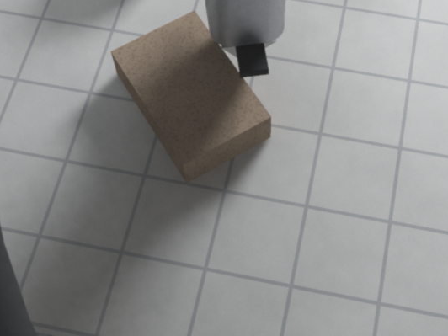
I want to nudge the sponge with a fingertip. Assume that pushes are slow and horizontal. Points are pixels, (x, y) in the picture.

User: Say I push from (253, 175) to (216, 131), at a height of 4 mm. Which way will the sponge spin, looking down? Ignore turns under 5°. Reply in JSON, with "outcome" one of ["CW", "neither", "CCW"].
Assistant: {"outcome": "neither"}
